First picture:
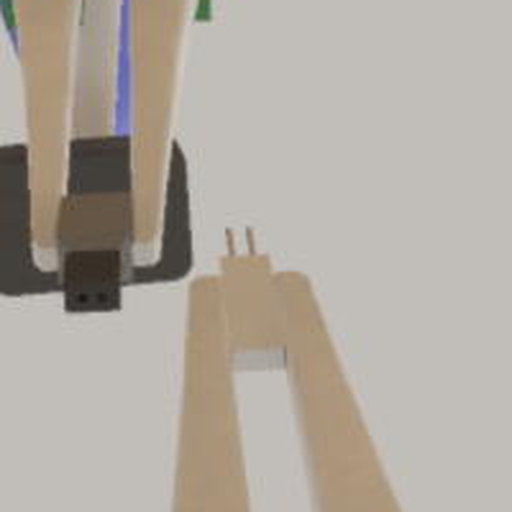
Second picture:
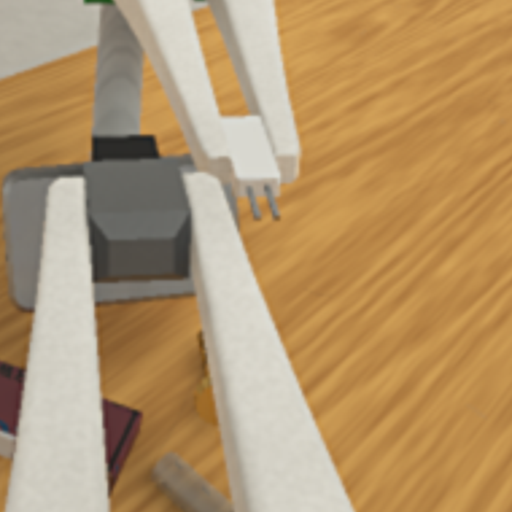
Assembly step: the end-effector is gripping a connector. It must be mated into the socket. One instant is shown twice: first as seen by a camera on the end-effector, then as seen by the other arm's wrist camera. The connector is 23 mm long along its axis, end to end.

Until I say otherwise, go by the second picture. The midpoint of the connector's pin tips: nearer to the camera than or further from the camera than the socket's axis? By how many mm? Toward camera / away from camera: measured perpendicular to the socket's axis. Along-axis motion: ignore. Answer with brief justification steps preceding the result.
Leading end at (267, 218), socket at (123, 153)
Gap along the axis ≈ 5.7 mm
Pushed straight in, it lands at (276, 241)
Its miss has a component of 127.8 px further from the camera
Scale that way ≈ 7.13 px/mm
Offset = 127.8 / 7.13 = 17.9 mm
=> Further, 17.9 mm
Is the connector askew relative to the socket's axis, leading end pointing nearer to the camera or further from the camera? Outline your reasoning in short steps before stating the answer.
Leading end at (267, 218)
20 mm back along its center line: (242, 137)
If it were straight, that would be at (240, 151)
The difference has a component of 14.0 px nearer to the camera
At about 6.07 px/mm, that's 14.0 / 6.07 = 2.3 mm
Its back end leans asin(2.3 / 20) = 7° that way, so its leading end points further from the camera
=> Further
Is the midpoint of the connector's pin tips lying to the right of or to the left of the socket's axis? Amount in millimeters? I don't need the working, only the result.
Right, 15.3 mm
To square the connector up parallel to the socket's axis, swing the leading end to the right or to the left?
Right
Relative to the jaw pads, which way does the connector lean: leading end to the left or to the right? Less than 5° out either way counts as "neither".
neither
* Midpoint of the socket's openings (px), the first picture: (91, 298)
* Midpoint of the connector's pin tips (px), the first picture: (238, 229)
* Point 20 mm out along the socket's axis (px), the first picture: (85, 394)
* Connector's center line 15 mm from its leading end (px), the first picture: (250, 309)
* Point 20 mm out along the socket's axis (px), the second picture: (111, 89)
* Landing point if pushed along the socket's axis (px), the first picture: (234, 207)
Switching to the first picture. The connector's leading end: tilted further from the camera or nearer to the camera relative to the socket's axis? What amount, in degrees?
Nearer, 7°
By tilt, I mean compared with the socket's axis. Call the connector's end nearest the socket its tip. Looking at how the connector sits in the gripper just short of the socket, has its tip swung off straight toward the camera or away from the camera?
Its tip has swung 7° toward the camera.
